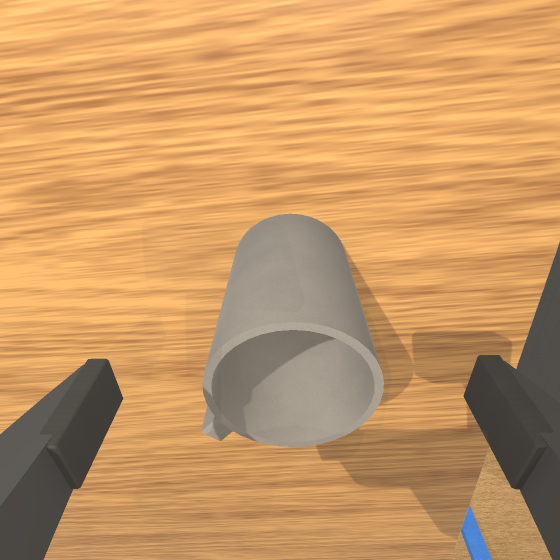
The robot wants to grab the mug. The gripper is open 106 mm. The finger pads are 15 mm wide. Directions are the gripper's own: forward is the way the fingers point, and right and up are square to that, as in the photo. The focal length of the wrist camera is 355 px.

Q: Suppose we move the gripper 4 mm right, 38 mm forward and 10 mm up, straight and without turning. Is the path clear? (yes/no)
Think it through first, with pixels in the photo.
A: Path of the gripper's tip: [290, 377] to [301, 280]
Height above the table: 121 mm to 83 mm
Nothing is in the way.
Answer: yes
